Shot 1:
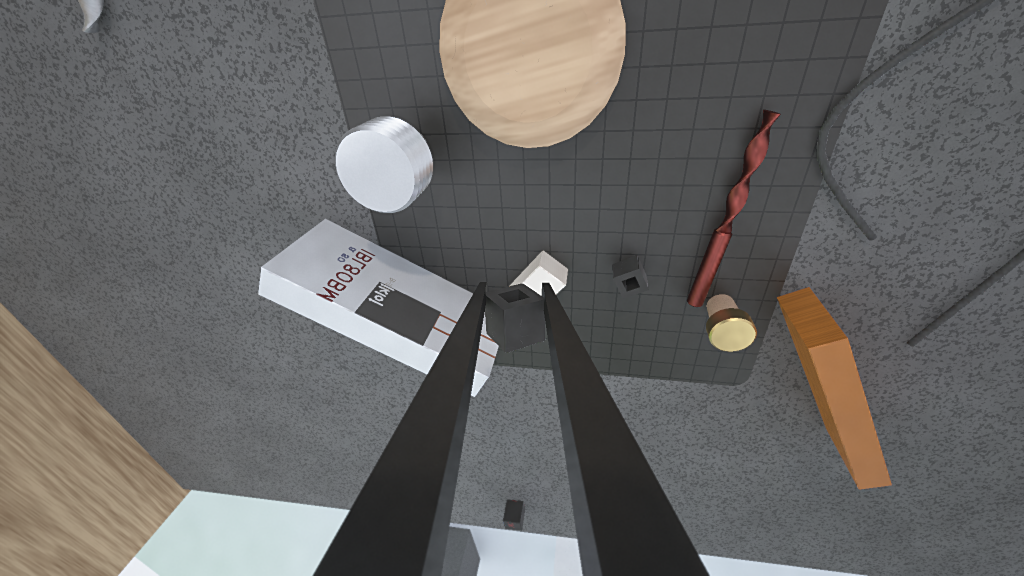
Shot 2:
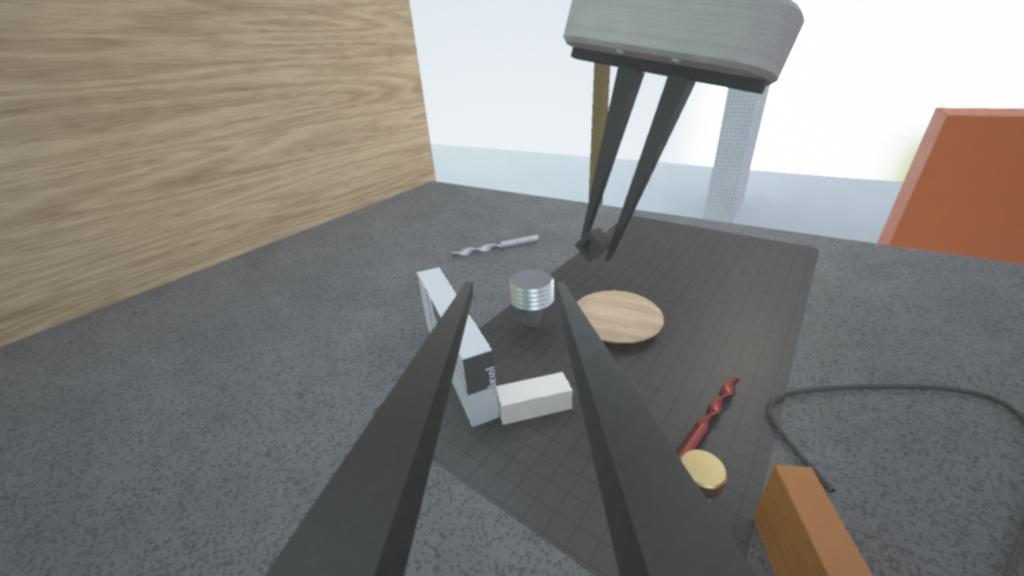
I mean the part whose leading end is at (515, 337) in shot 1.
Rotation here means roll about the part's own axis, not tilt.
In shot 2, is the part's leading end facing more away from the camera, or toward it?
toward
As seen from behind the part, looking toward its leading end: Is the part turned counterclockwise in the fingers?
yes
